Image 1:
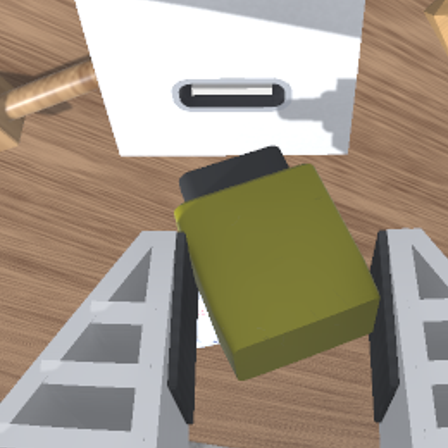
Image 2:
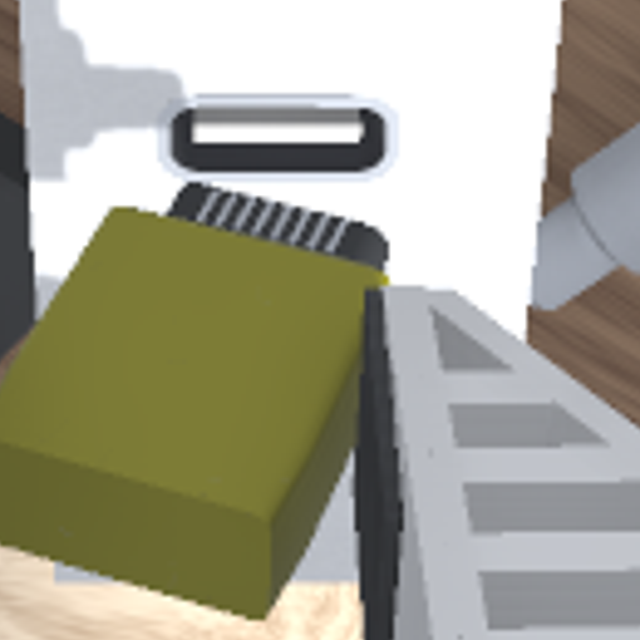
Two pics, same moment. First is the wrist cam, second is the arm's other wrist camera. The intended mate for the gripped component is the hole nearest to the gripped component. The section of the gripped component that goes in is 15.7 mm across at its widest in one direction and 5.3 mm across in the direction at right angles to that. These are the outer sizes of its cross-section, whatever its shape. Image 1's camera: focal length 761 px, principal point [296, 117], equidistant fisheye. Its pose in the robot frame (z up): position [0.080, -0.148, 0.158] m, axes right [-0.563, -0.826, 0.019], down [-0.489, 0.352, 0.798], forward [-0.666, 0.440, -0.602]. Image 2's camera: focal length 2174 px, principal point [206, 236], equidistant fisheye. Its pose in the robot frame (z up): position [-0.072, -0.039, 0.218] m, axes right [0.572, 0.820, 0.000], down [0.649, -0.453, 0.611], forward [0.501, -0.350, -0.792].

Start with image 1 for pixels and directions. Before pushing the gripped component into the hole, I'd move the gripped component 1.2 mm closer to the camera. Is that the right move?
No. Tilt the gripped component's back end 21° left and 6° farther from the camera, pivoting on its tip. Then make that move, and slide it straight in.
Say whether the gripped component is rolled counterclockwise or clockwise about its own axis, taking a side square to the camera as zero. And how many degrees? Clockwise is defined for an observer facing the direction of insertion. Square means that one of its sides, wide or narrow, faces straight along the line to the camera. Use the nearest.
clockwise, 10°
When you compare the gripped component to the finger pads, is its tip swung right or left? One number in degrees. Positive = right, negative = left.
-21
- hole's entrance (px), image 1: [231, 95]
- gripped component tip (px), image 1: [229, 168]
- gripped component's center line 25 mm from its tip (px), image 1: [294, 310]
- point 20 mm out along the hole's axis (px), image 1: [227, 207]
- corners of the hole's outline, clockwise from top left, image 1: [177, 83], [285, 82], [285, 107], [181, 107]
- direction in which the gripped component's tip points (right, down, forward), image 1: [-0.38, -0.69, 0.61]
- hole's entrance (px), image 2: [278, 139]
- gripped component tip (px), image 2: [282, 228]
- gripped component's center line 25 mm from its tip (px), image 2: [148, 476]
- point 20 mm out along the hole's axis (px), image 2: [285, 307]
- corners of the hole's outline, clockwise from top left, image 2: [168, 106], [388, 106], [384, 171], [169, 171]
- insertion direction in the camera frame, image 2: [0.00, -0.61, 0.79]
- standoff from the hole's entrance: 12.7 mm
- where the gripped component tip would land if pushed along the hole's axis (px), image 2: [278, 125]
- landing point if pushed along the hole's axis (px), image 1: [232, 100]
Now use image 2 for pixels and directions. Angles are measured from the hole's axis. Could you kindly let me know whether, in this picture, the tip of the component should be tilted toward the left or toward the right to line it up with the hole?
The tip should be tilted toward the left.
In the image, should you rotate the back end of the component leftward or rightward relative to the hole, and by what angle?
Rightward, 21°
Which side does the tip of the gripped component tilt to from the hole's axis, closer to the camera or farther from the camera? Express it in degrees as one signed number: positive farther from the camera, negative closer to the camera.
-3
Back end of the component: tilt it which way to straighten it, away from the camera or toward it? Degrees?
Toward the camera, 3°
